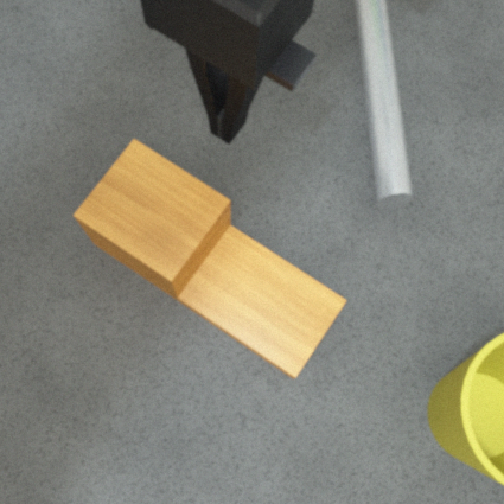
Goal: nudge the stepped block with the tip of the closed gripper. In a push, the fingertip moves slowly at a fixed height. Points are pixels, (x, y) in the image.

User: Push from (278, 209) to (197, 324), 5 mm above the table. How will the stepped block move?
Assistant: It slides, and turns clockwise by about 50° (seen from above).
